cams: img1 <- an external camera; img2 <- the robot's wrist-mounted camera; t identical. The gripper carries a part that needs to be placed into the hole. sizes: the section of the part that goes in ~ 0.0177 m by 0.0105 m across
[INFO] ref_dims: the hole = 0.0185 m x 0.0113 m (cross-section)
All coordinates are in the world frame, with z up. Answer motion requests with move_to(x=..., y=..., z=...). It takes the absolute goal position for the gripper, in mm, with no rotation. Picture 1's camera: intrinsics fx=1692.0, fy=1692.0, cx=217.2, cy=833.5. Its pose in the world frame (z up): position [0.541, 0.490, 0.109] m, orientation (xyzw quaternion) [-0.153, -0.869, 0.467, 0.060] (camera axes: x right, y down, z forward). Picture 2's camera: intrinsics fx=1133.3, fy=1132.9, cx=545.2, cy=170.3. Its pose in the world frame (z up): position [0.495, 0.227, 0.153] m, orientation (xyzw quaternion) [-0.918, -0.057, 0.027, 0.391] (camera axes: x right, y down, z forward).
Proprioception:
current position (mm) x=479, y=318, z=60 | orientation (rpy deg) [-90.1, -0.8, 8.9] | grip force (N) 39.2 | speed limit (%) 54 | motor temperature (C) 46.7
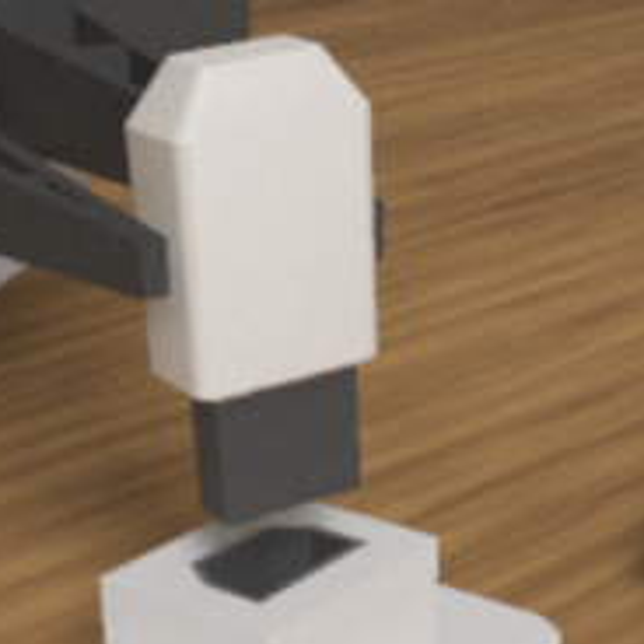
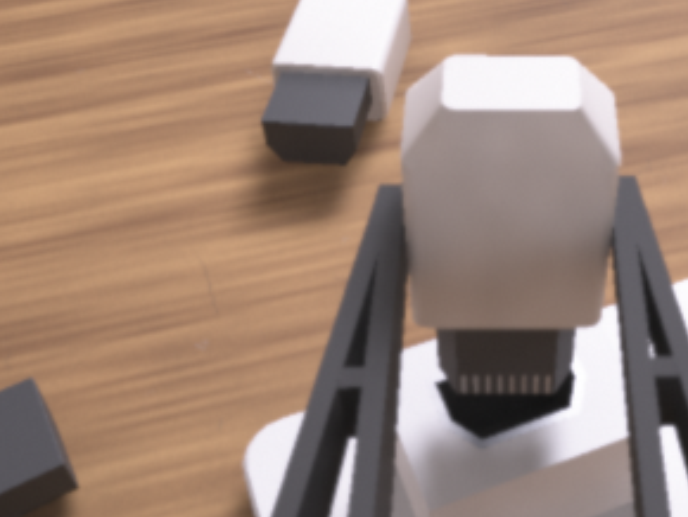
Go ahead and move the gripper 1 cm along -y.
move_to(x=479, y=308, z=60)

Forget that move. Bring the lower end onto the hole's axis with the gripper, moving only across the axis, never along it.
move_to(x=479, y=319, z=60)

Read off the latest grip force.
39.2 N
